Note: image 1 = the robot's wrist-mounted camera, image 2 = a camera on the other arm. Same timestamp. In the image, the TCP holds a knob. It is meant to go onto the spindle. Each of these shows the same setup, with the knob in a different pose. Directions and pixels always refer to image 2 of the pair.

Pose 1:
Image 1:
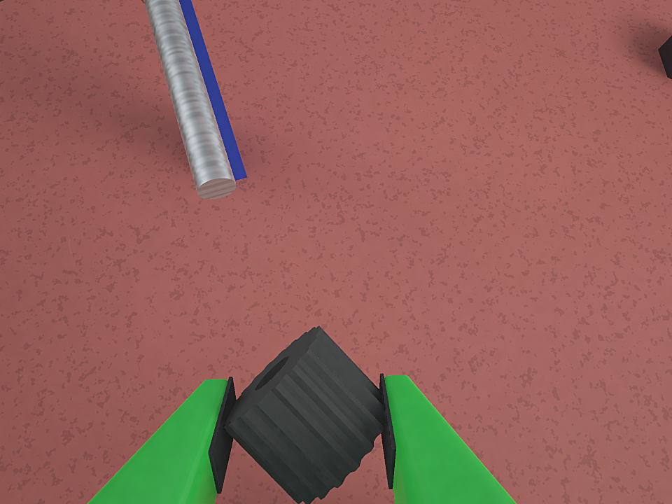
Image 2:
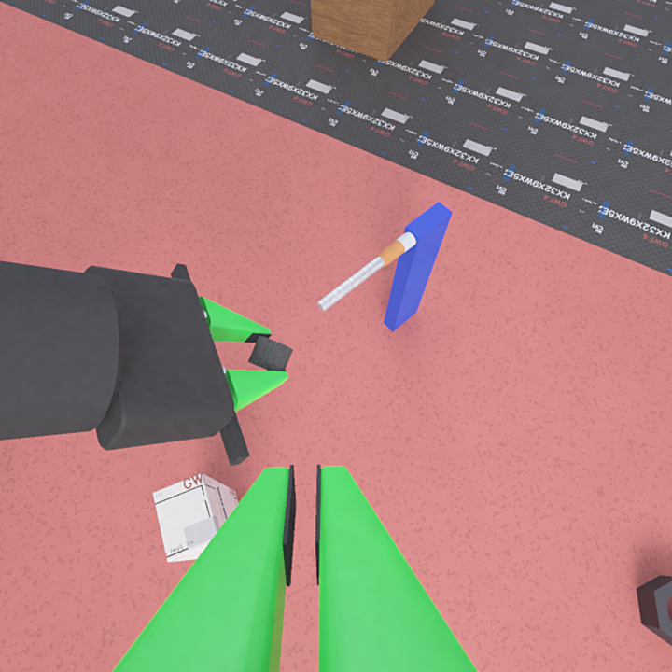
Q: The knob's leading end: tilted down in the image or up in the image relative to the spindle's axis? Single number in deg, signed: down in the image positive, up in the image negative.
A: -29.7
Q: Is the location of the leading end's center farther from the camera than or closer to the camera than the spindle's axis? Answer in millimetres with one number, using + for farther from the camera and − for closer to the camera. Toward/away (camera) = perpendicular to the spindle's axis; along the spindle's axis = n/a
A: +1.7
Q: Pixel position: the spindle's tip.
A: (320, 307)
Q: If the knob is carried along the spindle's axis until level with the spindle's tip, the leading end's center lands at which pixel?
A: (320, 308)
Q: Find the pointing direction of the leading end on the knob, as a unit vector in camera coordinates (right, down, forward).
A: [0.37, -0.92, 0.14]

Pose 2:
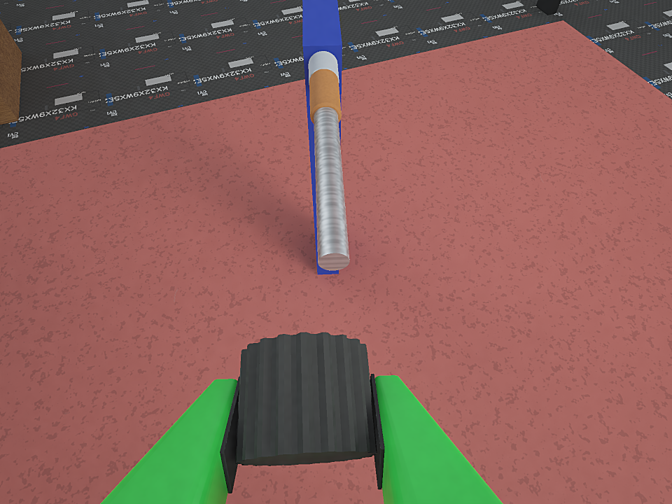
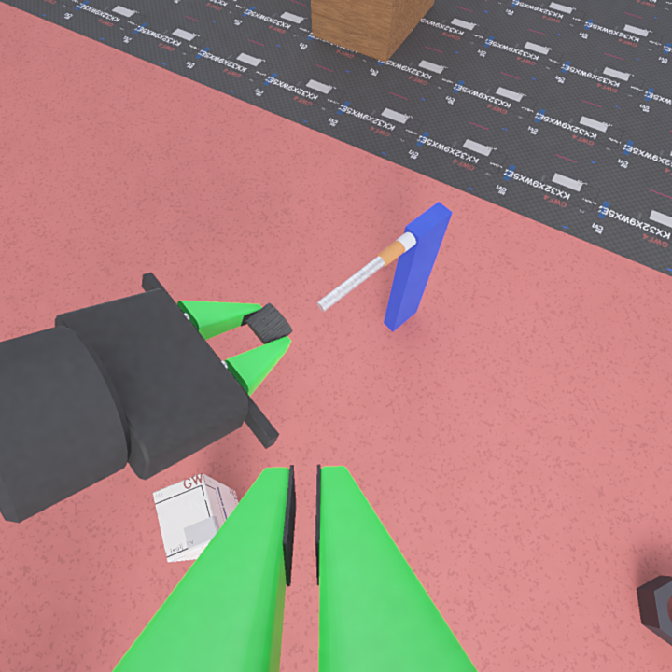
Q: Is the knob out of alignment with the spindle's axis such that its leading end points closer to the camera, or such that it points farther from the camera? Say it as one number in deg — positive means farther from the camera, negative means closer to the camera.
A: -3.6
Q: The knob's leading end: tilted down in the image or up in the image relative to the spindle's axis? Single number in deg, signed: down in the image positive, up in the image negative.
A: -2.6
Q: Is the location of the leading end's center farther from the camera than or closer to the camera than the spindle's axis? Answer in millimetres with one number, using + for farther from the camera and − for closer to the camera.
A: -6.0
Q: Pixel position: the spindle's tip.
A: (320, 307)
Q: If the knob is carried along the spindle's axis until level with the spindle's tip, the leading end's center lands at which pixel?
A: (313, 292)
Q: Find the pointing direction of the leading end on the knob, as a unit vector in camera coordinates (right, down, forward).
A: [0.74, -0.64, 0.22]
